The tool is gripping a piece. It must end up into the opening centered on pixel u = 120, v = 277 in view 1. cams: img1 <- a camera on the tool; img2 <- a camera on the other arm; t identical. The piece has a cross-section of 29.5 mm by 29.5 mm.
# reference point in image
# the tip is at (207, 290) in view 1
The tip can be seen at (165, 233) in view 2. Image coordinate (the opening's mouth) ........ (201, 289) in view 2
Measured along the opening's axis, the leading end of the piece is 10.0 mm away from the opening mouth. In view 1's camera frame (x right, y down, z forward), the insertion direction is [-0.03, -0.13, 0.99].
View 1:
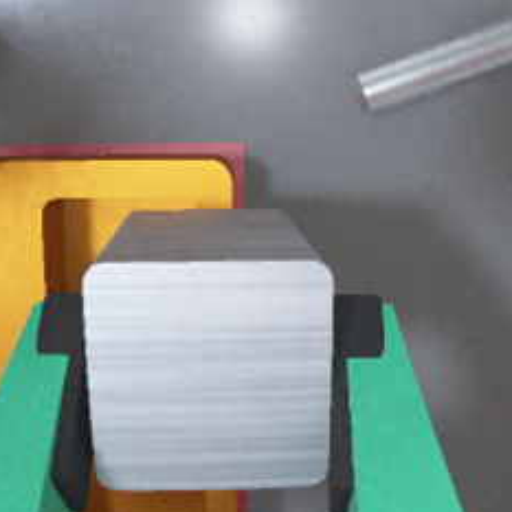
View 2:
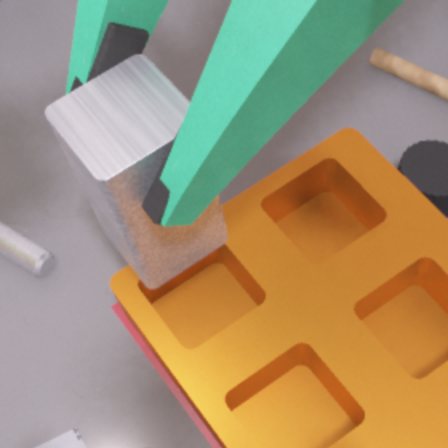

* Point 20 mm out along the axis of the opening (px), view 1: (101, 303)
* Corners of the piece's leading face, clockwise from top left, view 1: (123, 209), (288, 207), (288, 365), (129, 368)
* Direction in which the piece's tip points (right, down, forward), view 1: [-0.09, -0.12, 0.99]
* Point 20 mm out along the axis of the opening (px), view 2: (192, 256)
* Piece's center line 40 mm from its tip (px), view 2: (130, 139)
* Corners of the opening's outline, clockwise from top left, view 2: (133, 281), (213, 230), (270, 297), (187, 353)
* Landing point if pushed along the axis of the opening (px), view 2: (171, 251)
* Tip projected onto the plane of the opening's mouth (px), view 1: (210, 277)
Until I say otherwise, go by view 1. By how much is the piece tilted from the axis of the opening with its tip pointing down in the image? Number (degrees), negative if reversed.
1
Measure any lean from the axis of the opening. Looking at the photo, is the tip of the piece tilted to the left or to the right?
To the left.
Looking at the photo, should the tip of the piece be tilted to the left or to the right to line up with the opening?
To the right.
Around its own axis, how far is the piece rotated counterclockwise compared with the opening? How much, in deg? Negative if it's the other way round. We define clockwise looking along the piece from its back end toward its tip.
0
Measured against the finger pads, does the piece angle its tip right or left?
Left
